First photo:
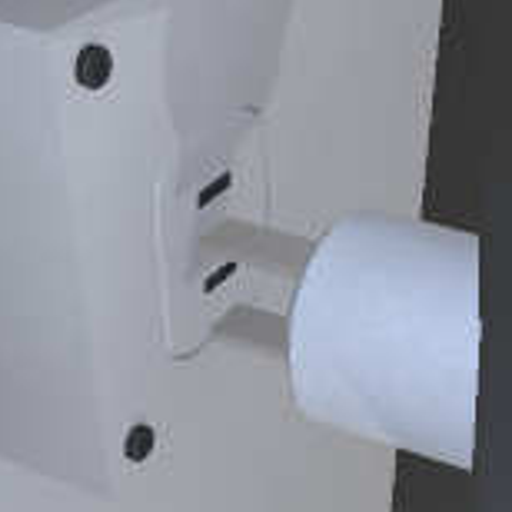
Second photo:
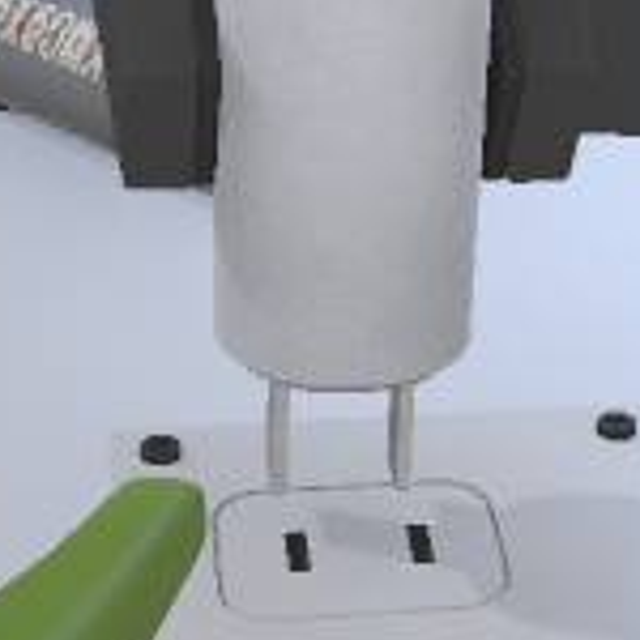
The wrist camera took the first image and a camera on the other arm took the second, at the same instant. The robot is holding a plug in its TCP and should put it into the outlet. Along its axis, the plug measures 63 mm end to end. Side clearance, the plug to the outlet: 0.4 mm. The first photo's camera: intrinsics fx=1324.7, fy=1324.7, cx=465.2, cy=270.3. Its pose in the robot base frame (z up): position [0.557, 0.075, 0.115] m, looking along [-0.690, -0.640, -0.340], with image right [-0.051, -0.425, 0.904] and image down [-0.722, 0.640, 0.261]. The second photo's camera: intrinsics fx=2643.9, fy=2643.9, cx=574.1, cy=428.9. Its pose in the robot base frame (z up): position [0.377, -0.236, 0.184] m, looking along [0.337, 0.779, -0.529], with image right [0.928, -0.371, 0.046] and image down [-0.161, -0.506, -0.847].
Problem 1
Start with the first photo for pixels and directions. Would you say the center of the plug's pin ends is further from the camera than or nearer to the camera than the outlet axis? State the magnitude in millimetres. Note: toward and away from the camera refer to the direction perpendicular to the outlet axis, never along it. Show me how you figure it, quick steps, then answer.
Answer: The first photo: leading end at (216, 277), outlet at (217, 233)
The second photo: leading end at (337, 478), outlet at (359, 547)
Let g be the gap along the axis, d the offset away from the first photo's camera, and s the offset downward in the first photo
s ≈ 5.3 mm
In the first photo it looks 1.4 mm out along the axis: 0.86 g + 0.51 d - 0.01 s = 1.4
In the second photo it looks 7.2 mm out along the axis: 0.82 g - 0.48 d + 0.3 s = 7.2
Solving: g = 4.3 mm, d = -4.4 mm
Answer: Nearer, 4.4 mm
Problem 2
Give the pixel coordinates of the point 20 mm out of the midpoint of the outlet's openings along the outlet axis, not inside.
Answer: (355, 274)
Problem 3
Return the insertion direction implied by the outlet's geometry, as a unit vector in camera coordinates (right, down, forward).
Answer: [-0.90, -0.26, 0.34]
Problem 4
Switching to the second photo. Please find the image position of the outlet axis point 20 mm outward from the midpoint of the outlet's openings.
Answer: (359, 381)
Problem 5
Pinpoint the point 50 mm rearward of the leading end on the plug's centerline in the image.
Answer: (352, 32)
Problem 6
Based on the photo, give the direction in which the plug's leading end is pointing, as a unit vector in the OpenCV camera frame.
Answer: [-0.07, 0.85, 0.52]
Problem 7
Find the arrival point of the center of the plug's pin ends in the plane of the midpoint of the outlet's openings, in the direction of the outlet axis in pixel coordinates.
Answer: (337, 512)
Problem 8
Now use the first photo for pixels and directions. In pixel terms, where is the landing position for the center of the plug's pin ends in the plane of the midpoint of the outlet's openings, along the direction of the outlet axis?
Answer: (187, 268)
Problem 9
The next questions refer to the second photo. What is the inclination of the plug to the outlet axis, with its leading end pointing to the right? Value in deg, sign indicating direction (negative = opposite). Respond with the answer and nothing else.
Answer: -2
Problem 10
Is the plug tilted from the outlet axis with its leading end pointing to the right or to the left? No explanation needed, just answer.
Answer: Left
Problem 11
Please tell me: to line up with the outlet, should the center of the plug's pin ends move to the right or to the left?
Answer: Right
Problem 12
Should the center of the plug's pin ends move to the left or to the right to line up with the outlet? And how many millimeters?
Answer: Right, 2.2 mm
